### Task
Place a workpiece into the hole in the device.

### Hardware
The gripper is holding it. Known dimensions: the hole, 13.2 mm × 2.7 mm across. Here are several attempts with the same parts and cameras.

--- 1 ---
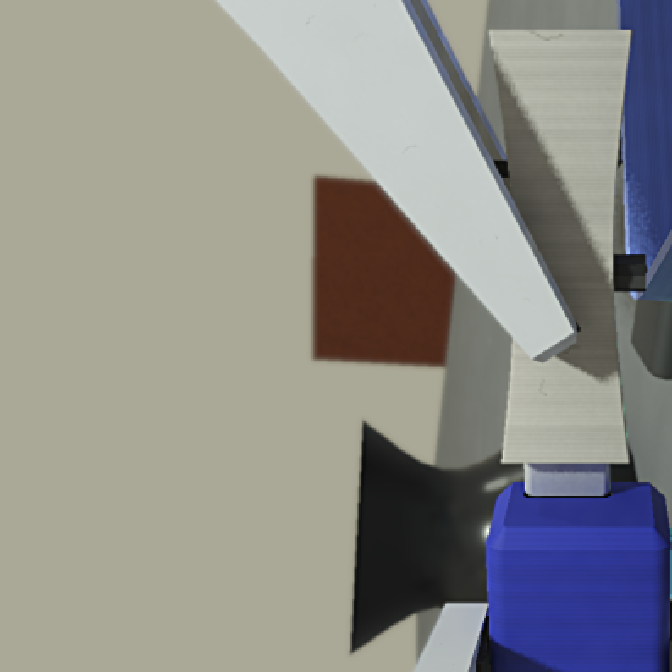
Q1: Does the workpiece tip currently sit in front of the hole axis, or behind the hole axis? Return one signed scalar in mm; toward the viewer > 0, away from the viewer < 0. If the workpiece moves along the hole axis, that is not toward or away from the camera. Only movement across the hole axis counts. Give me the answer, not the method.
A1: 0.0

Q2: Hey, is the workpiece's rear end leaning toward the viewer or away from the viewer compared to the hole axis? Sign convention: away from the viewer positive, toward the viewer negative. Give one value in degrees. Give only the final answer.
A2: 0

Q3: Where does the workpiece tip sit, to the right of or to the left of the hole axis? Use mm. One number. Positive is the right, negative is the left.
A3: 0.0

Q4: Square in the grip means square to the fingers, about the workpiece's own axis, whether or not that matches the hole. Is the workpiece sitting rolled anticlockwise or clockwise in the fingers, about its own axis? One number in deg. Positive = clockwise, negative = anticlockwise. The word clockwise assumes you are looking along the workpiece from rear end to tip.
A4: 0

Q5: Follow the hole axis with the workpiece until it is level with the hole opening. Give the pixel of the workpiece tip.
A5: (567, 494)

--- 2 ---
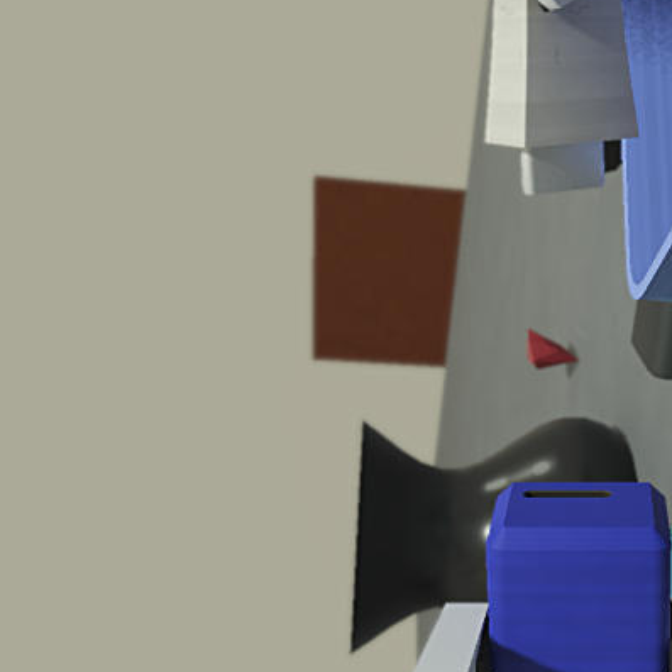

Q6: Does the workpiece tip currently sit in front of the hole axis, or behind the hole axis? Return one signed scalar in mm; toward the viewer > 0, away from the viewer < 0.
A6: 0.0

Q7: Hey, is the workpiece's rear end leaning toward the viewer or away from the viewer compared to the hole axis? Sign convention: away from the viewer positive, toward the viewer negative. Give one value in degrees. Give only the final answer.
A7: -2

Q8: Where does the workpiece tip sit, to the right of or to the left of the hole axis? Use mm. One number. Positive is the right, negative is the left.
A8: 0.0

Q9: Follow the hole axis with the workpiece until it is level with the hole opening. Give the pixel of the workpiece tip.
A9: (567, 494)

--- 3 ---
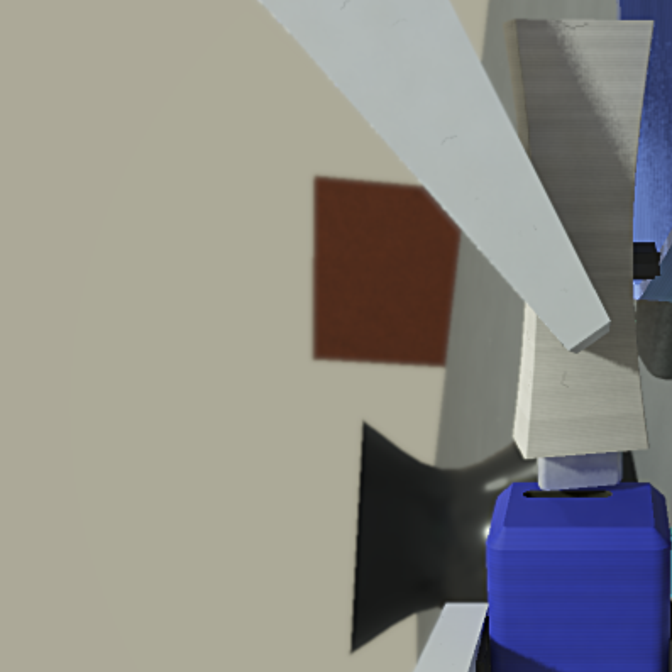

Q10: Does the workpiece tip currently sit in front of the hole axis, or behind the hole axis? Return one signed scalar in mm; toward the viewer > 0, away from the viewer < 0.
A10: 0.1

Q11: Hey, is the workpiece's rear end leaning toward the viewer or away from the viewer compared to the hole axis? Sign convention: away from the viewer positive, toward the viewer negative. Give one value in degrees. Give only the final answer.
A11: 0

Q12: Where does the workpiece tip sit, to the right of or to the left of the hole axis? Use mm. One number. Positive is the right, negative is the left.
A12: 2.0

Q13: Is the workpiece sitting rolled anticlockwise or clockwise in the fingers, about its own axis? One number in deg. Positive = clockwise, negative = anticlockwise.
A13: 0

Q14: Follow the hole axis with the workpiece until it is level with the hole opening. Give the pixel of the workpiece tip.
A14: (580, 494)

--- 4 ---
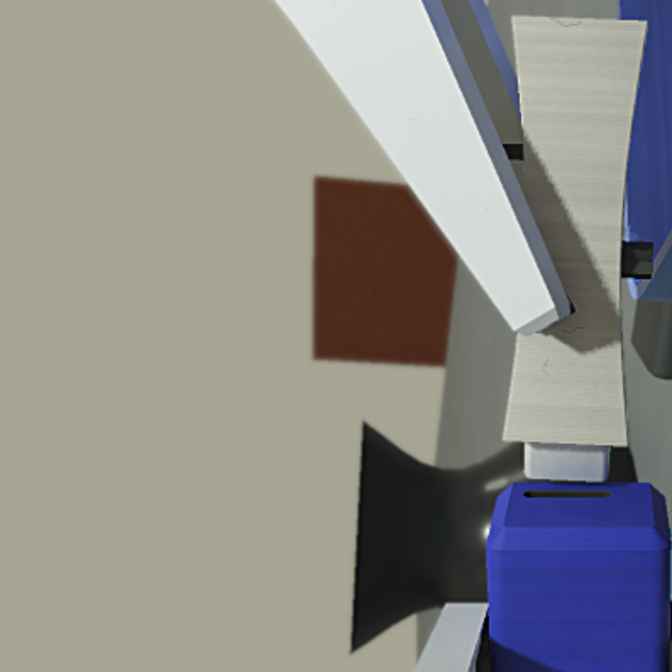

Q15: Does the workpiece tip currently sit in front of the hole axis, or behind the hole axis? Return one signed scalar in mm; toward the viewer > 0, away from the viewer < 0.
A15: -1.9

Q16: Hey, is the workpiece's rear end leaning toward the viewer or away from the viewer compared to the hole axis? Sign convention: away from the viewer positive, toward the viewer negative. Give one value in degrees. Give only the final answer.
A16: 5

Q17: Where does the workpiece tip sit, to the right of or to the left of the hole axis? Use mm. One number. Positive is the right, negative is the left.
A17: -0.2

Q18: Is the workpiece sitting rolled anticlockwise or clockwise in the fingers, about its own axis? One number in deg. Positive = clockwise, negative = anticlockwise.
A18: -14

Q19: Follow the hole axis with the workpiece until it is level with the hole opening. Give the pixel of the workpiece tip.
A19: (566, 489)

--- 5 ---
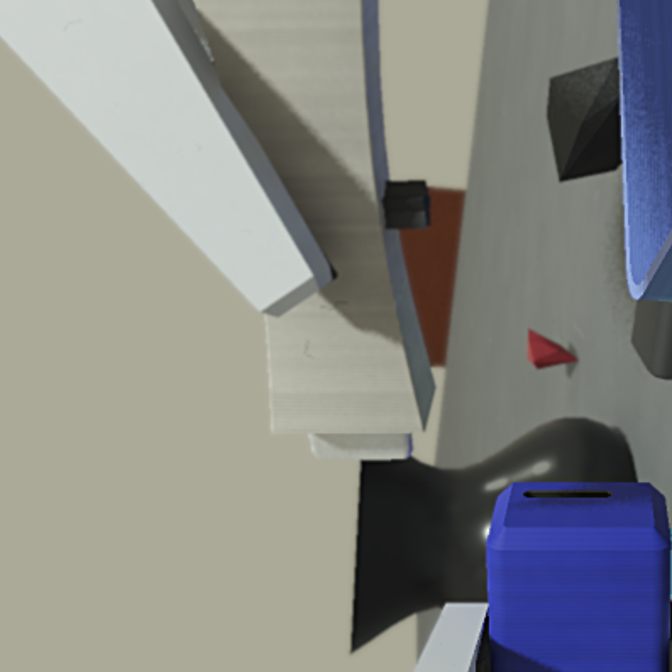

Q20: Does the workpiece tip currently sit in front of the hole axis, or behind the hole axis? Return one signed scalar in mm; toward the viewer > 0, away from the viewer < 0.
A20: 19.4

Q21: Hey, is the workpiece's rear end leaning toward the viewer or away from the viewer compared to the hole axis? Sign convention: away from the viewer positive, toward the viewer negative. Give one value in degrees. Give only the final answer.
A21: -15

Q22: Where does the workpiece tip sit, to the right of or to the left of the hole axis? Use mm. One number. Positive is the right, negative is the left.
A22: -27.9

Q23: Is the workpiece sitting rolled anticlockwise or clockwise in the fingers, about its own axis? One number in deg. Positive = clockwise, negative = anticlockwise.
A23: 0

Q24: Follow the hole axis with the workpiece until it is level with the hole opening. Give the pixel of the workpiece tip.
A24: (370, 557)

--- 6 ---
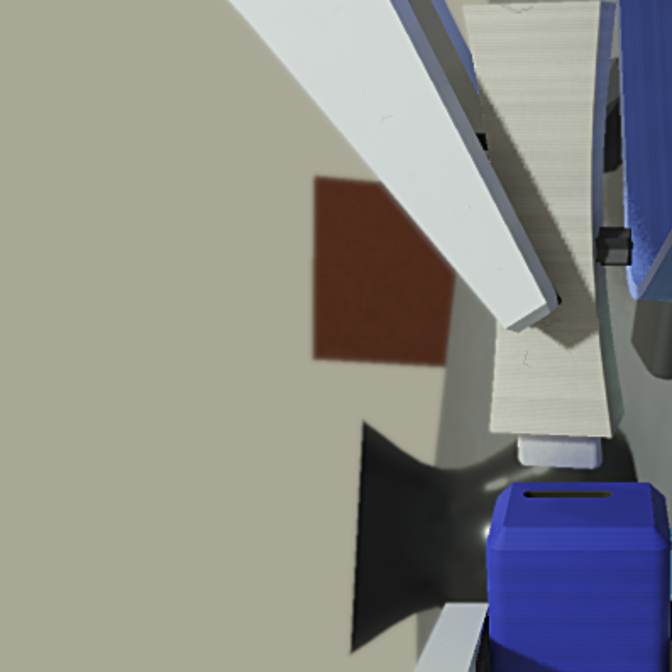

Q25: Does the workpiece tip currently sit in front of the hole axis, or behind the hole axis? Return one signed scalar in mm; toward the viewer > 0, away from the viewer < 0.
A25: -2.9

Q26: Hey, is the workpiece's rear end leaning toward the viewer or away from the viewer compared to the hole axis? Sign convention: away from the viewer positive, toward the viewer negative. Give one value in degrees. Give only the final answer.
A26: -2

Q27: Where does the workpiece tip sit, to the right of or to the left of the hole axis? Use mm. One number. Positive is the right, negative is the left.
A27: -1.0

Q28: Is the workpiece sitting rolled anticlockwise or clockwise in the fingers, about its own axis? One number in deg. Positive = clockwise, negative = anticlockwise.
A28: 2

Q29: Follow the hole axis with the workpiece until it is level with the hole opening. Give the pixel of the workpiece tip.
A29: (560, 487)

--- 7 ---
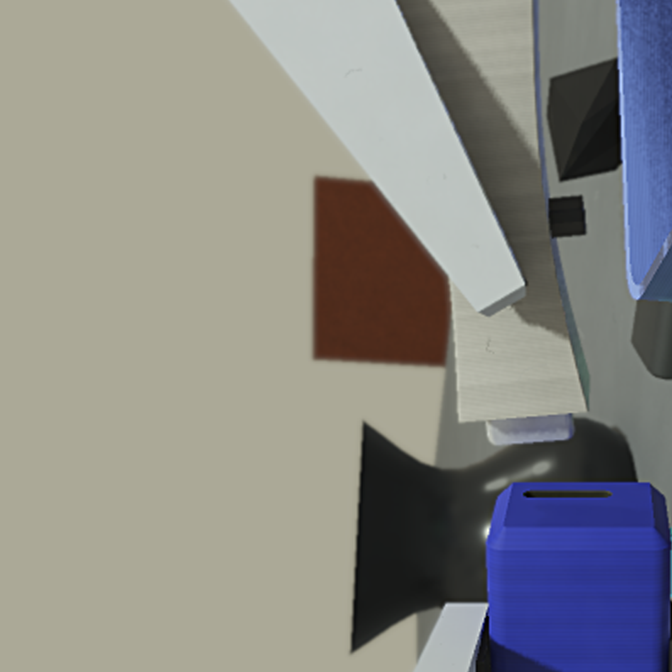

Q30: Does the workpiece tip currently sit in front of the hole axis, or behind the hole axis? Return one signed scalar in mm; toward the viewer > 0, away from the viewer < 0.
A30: 0.5

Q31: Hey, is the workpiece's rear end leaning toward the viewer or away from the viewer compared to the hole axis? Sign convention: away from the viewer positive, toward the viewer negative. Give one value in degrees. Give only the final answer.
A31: -12

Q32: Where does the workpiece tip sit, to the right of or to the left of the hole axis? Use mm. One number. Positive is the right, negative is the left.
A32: -5.2

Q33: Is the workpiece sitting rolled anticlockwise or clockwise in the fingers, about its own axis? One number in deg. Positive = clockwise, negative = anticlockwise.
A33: 8

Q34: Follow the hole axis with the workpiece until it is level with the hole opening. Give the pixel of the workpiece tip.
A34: (533, 495)

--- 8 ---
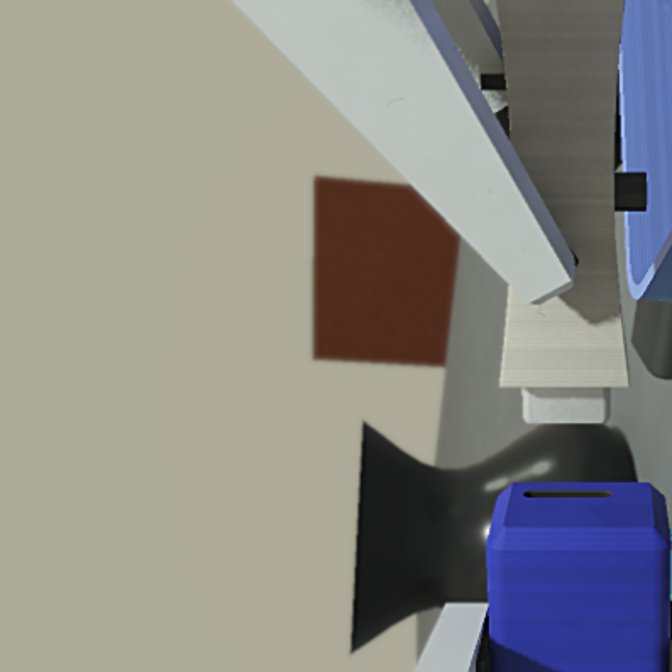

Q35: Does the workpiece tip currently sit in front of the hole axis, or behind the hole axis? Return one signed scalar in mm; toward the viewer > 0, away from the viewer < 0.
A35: 0.0

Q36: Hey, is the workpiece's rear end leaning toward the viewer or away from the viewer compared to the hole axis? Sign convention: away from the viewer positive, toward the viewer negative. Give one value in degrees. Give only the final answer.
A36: 0

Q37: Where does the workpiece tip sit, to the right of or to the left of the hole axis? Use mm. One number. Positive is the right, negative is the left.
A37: 0.0

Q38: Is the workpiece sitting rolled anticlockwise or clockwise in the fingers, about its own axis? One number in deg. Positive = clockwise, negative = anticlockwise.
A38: -2

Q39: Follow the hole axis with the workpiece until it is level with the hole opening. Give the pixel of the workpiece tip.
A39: (567, 493)
